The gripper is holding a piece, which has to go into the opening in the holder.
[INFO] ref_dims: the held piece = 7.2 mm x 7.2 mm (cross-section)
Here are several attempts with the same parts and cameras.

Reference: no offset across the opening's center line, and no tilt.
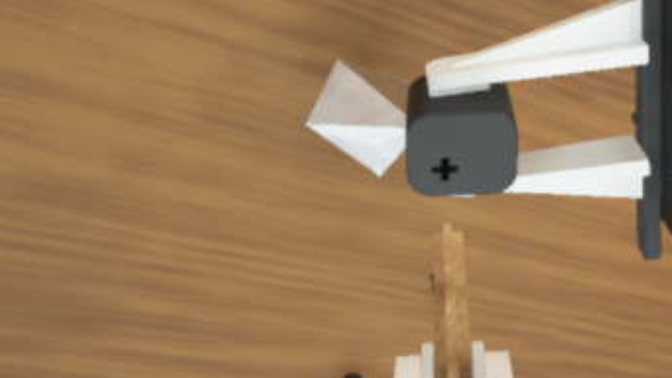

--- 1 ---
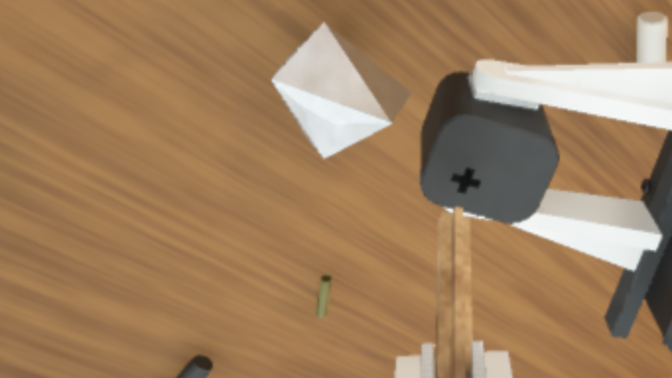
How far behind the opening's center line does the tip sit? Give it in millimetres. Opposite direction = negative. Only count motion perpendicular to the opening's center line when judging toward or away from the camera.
4.3
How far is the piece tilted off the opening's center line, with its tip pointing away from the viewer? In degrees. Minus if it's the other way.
-8
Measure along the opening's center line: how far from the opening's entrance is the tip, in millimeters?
8.8 mm

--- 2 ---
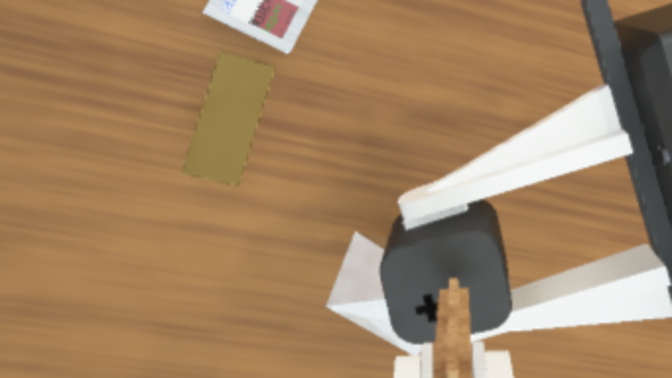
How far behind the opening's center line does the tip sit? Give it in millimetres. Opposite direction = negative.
-6.7
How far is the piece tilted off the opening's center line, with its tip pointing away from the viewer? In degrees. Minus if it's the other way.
7
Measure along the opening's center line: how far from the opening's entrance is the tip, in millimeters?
3.9 mm

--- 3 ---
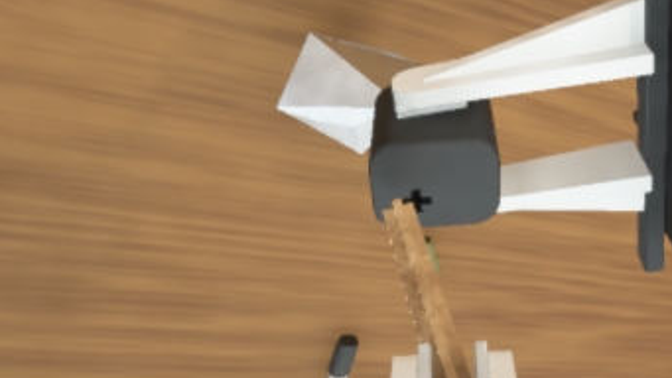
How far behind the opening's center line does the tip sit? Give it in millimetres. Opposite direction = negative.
-4.0
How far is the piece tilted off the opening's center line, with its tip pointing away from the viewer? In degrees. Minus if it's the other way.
-8
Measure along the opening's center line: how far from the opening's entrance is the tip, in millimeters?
7.0 mm

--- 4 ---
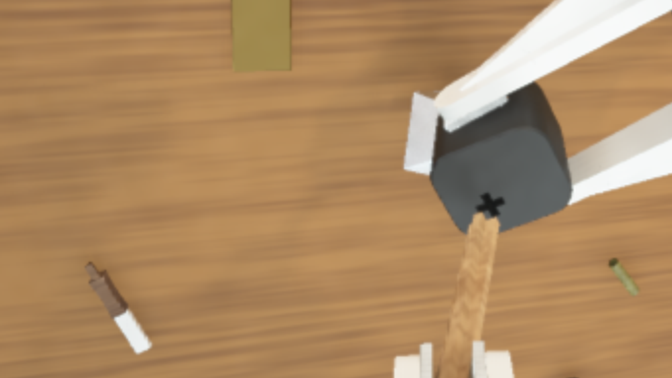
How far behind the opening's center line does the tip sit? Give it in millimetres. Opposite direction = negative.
0.6
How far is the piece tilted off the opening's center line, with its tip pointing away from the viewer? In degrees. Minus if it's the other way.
-3
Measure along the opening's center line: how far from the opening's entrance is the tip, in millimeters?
6.5 mm

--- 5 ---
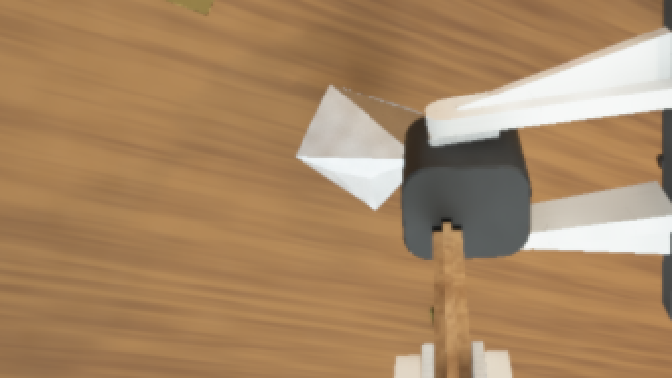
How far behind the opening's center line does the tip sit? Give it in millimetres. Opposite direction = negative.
0.1
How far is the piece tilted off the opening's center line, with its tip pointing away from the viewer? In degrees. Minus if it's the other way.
0
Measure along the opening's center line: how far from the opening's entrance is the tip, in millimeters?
1.6 mm

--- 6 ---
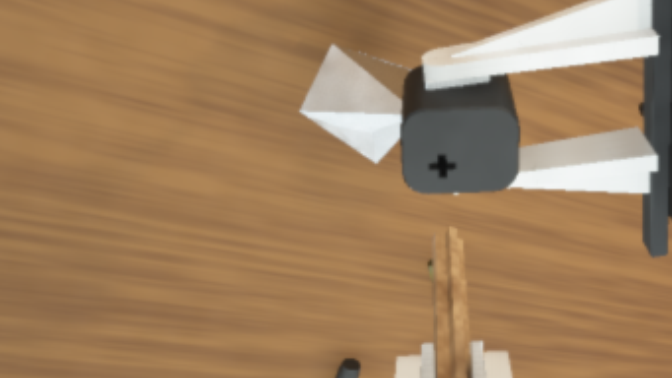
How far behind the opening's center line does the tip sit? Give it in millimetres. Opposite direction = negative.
6.9
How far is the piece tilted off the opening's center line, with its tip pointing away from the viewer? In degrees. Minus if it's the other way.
4
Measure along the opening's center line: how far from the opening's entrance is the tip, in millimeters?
21.2 mm

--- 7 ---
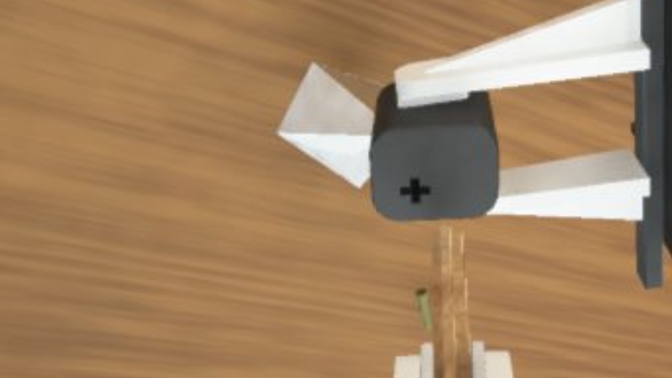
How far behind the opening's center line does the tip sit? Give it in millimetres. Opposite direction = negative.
8.7
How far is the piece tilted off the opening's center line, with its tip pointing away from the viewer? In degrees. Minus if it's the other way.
0
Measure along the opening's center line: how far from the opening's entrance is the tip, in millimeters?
6.3 mm
